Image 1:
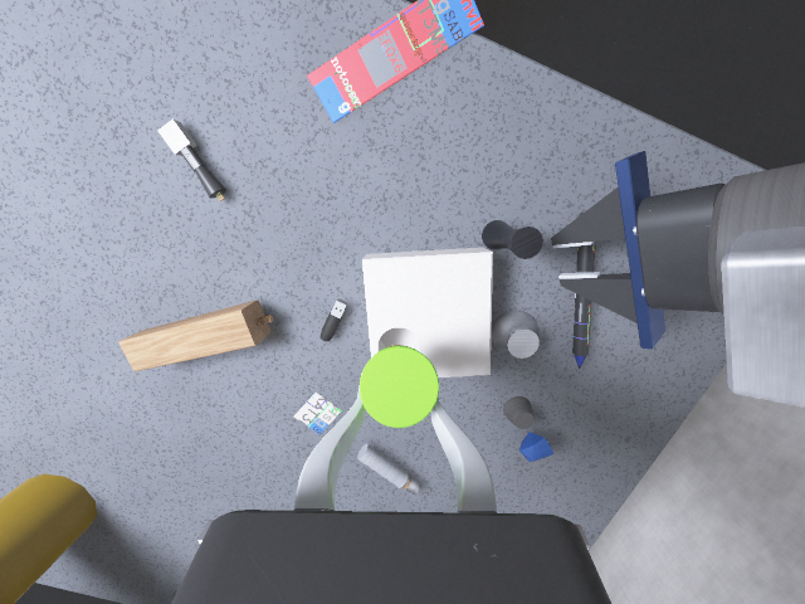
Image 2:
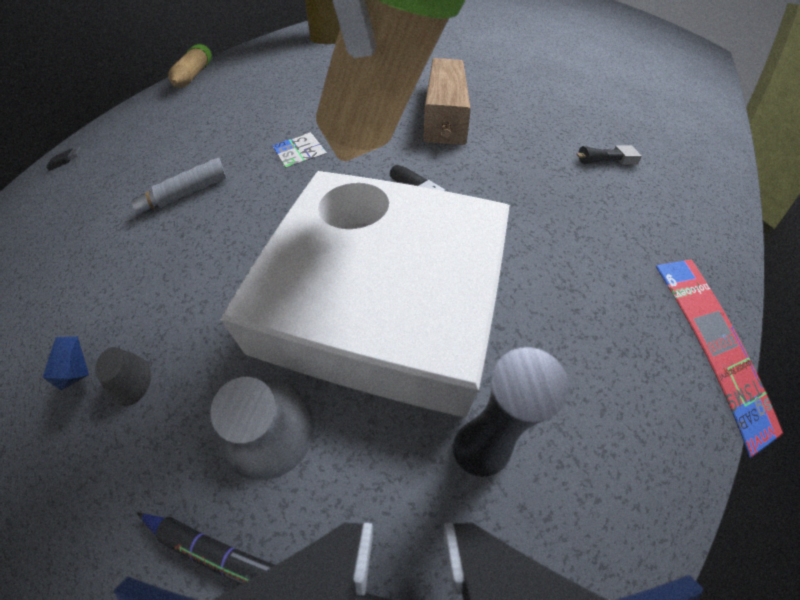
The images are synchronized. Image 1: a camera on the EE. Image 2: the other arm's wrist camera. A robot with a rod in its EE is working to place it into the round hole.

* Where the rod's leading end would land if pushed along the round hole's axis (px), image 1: [397, 350]
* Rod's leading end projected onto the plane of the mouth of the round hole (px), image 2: [349, 201]
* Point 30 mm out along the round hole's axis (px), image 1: [398, 367]
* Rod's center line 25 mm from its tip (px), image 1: [397, 370]
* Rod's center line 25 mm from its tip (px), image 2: [361, 104]
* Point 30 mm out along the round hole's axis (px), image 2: [346, 143]
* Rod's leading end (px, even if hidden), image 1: [396, 365]
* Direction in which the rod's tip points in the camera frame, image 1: [-0.03, 0.10, 0.99]
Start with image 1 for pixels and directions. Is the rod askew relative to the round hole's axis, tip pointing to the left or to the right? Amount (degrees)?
1.0° left
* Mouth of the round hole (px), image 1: [398, 347]
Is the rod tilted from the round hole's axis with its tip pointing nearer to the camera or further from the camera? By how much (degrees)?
21.9° further
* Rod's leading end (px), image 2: [343, 155]
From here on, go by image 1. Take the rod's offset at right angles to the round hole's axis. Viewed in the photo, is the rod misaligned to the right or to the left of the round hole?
Left
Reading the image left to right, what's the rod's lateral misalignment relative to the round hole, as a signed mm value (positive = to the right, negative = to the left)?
-0.9 mm
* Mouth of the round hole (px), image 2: [353, 204]
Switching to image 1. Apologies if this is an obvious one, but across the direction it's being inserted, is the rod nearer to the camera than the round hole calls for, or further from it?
further
